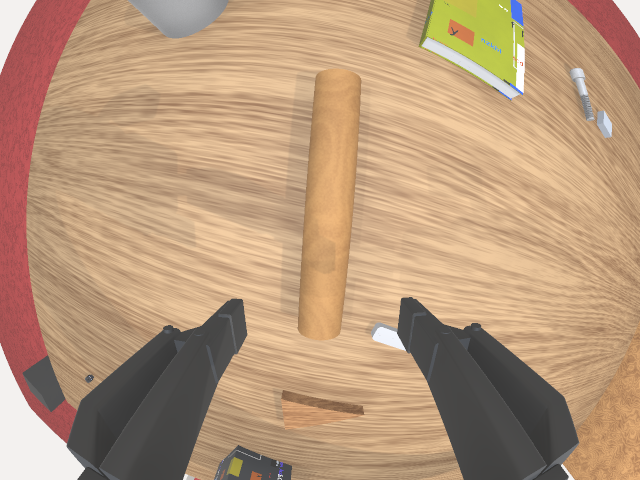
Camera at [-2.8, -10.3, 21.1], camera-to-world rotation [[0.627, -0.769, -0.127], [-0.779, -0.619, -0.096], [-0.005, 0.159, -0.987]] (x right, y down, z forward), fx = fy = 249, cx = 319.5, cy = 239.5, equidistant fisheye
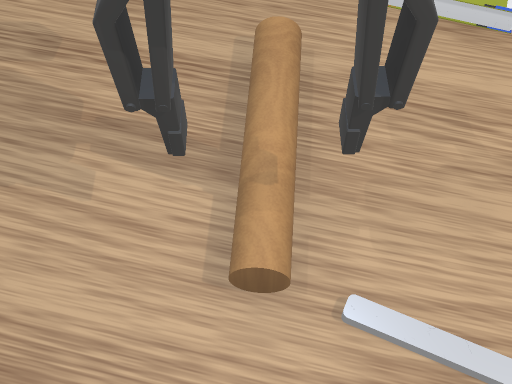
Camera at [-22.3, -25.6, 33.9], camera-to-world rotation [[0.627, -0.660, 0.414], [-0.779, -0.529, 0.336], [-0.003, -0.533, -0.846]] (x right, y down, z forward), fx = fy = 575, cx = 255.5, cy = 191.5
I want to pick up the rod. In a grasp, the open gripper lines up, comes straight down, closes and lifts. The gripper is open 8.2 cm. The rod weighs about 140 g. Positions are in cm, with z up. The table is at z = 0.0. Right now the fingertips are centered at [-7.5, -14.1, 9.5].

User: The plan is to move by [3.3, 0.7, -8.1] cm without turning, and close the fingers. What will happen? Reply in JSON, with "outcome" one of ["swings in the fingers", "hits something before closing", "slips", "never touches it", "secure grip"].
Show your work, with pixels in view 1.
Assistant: Open fingertips: [290, 239] and [390, 238]
Their height above the table: 1.3 cm
Way in: clear.
The fingers overlap it by 2.4 cm from their tips.
Width at the pads: 3.7 cm
Once gripped, the pads press on it head-on.
Weight: about 140 g
Center of mass: [329, 205], 2.7 cm horizontally from the middle of where it's gripped
The pads can hold that.
Answer: {"outcome": "secure grip"}
